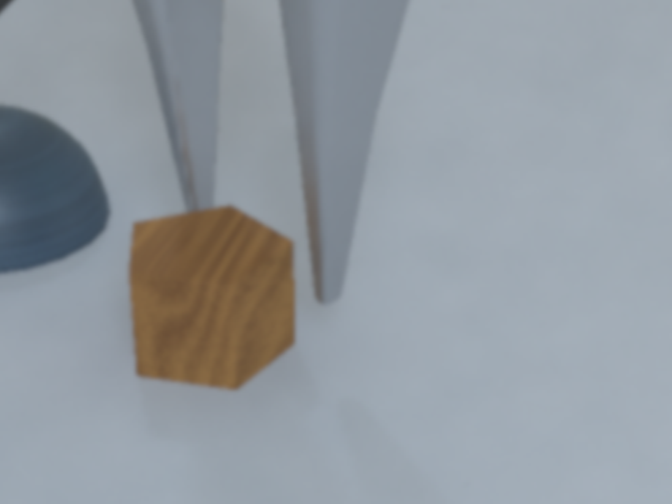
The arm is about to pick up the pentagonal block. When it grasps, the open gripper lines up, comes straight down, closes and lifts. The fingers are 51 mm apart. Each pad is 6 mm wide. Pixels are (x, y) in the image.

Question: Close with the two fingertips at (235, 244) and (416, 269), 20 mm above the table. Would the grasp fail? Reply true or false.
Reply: true
